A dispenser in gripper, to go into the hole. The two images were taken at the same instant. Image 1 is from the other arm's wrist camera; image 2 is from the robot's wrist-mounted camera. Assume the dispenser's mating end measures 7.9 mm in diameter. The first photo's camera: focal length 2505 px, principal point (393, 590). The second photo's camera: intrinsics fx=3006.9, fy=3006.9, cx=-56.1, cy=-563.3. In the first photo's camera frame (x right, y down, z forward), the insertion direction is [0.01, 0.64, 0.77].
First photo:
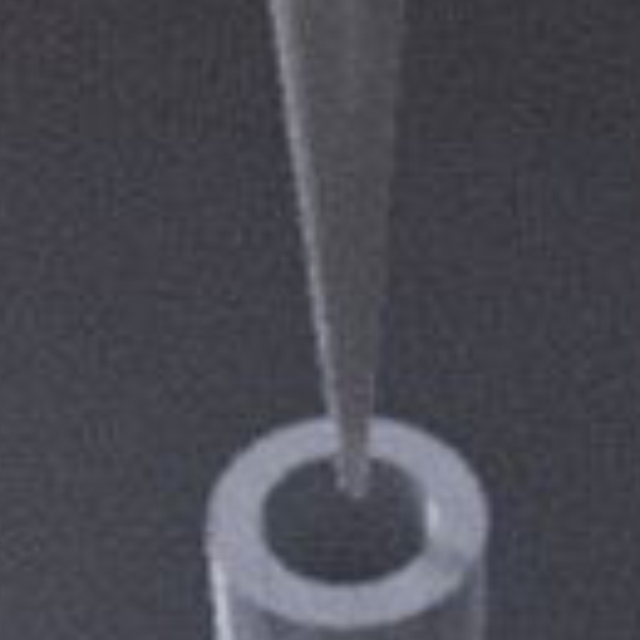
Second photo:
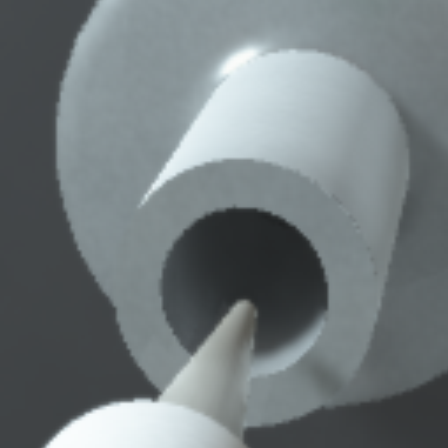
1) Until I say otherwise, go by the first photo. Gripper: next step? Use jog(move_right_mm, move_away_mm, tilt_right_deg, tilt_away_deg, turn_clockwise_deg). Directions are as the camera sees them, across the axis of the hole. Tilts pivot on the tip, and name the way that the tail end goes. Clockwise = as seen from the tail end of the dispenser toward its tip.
jog(-0.5, 0.5, 0, 0, 0)
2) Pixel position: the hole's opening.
(347, 518)
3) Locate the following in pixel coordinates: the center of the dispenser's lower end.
(354, 489)
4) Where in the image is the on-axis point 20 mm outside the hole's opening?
(338, 286)
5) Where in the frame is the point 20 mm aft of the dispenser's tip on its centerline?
(346, 250)
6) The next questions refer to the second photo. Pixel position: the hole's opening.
(244, 292)
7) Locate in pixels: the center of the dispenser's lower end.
(244, 312)
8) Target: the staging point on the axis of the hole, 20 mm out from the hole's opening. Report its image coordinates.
(211, 368)
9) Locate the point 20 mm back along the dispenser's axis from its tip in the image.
(211, 393)
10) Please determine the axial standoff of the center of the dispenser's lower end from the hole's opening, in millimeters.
3 mm
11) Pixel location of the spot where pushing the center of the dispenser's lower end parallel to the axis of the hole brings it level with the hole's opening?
(249, 301)
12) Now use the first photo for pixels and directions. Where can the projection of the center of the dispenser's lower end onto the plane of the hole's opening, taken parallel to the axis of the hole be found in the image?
(355, 523)
